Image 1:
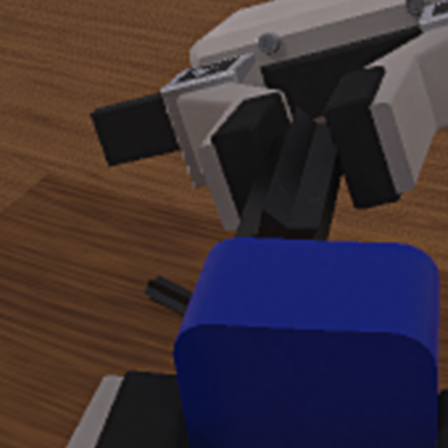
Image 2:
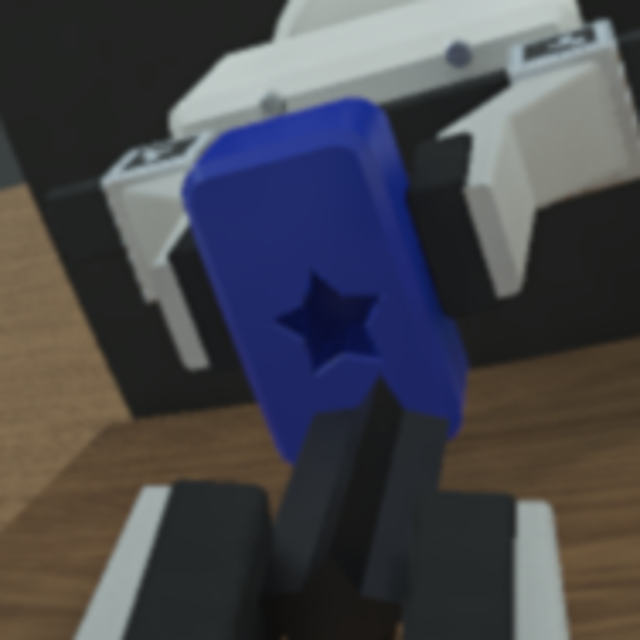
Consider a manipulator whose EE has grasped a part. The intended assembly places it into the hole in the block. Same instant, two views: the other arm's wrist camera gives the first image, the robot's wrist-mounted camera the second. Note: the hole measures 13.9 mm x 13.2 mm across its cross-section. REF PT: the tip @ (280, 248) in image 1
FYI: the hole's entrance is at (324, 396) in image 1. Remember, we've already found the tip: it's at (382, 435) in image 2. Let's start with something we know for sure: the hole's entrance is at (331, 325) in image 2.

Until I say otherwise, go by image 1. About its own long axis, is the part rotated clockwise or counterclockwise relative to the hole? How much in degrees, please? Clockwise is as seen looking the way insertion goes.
Clockwise, 16.4°
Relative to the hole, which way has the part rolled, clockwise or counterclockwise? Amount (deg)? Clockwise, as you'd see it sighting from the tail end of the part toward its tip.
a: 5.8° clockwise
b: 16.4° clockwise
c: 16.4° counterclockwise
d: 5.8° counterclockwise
b
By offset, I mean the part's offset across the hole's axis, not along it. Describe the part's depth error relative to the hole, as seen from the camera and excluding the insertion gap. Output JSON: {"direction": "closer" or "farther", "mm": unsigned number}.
{"direction": "farther", "mm": 2}
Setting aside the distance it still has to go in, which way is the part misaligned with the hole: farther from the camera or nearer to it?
Farther
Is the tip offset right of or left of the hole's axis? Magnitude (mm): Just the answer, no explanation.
Left, 9 mm
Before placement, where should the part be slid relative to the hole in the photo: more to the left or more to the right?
It should be slid more to the right.
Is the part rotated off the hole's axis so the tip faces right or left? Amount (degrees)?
Left, 0.5°
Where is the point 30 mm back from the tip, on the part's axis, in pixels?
(309, 144)
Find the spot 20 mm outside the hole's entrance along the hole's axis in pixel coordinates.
(341, 294)
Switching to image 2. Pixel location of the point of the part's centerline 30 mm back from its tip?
(335, 615)
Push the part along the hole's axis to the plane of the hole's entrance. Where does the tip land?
(409, 309)
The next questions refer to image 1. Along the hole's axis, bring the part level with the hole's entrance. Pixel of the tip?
(241, 393)
